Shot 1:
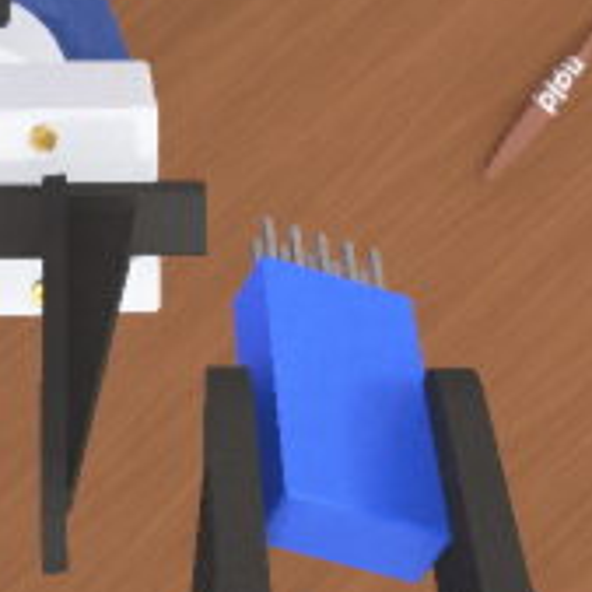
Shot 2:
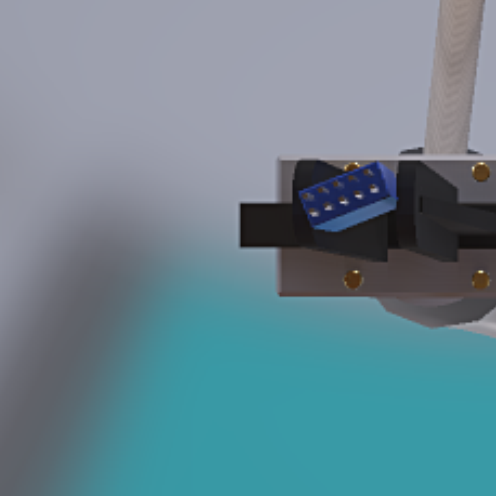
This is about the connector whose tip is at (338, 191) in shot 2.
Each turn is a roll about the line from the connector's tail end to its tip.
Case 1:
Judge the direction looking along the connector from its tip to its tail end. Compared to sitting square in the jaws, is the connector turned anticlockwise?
yes

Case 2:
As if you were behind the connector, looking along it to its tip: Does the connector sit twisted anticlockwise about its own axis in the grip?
no

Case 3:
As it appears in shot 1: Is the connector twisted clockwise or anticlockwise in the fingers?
clockwise

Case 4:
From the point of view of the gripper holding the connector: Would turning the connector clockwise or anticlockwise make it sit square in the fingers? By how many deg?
anticlockwise, 21°
